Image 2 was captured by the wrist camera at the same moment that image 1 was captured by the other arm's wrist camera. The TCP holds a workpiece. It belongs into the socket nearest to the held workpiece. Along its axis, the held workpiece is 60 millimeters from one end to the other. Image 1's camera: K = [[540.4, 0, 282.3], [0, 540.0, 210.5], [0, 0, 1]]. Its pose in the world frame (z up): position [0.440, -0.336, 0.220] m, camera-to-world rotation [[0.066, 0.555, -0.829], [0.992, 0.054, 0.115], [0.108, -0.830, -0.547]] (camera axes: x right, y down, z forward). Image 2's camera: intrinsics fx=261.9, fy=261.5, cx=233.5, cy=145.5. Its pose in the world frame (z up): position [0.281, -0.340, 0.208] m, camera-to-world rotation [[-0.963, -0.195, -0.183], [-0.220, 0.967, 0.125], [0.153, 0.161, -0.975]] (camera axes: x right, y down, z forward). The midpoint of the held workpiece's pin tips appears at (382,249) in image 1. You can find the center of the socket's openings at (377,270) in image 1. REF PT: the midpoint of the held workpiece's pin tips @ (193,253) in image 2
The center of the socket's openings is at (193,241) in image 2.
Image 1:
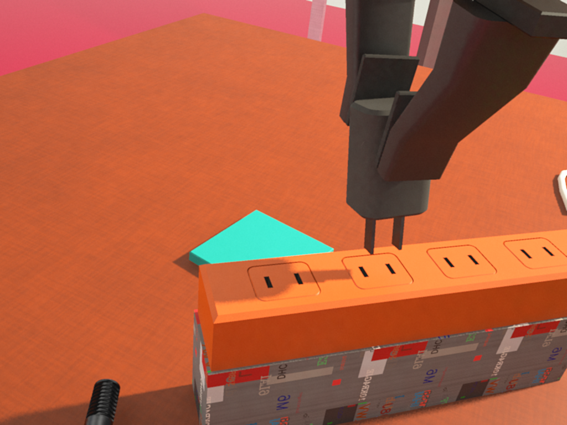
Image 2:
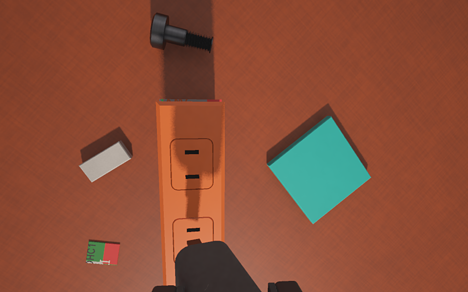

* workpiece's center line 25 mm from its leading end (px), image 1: (387,192)
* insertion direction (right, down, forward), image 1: [-0.11, 0.83, 0.55]
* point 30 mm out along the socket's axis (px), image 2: (193,278)
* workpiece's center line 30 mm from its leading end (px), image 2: (210,291)
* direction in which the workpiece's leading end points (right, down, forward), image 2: [-0.36, -0.10, 0.93]
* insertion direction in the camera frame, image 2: [-0.15, -0.16, 0.98]
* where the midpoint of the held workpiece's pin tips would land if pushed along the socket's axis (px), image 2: (193,241)
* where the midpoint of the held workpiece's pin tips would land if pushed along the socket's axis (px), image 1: (377,270)
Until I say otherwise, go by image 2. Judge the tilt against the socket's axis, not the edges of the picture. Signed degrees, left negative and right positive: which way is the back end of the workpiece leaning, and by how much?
+12°
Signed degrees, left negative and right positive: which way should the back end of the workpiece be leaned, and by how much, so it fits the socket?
-12°
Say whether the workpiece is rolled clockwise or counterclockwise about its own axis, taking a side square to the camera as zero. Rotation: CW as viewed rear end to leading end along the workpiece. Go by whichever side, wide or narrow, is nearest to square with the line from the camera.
clockwise
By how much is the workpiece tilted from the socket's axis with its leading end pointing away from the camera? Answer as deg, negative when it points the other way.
3
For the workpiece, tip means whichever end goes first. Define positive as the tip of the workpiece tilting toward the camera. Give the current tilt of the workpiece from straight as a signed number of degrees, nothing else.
-3
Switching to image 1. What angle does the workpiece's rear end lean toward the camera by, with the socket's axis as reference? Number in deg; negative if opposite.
-9
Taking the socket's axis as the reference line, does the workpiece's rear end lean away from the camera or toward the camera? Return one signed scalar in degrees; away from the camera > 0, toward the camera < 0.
9
